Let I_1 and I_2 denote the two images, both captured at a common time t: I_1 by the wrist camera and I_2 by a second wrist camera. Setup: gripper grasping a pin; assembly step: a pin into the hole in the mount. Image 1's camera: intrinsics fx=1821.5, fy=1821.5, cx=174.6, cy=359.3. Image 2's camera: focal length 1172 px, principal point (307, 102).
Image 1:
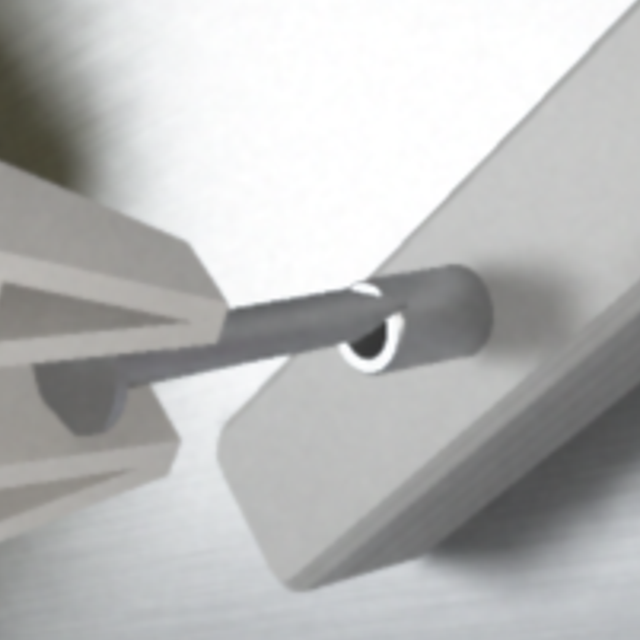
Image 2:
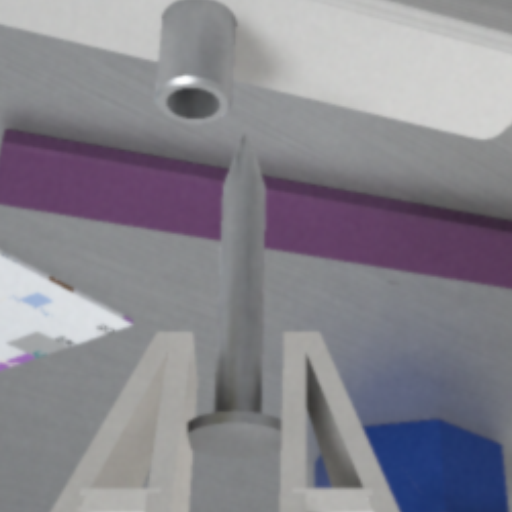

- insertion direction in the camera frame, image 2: [0.00, -0.81, 0.59]
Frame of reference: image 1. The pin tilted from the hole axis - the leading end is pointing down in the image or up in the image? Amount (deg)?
1° up
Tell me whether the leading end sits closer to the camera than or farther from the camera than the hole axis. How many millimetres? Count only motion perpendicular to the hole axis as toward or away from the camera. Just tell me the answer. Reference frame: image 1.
6.1 mm closer
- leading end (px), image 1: (404, 303)
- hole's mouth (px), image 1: (365, 328)
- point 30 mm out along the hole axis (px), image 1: (50, 385)
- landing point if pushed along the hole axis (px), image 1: (416, 301)
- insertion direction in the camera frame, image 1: [0.78, -0.14, 0.61]
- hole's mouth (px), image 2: (193, 103)
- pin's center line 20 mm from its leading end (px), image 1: (204, 342)
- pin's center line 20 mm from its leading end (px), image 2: (240, 319)
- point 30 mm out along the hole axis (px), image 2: (172, 392)
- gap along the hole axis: 1.3 mm
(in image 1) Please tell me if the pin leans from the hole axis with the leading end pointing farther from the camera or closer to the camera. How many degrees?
1° farther
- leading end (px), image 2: (245, 135)
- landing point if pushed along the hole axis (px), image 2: (246, 125)
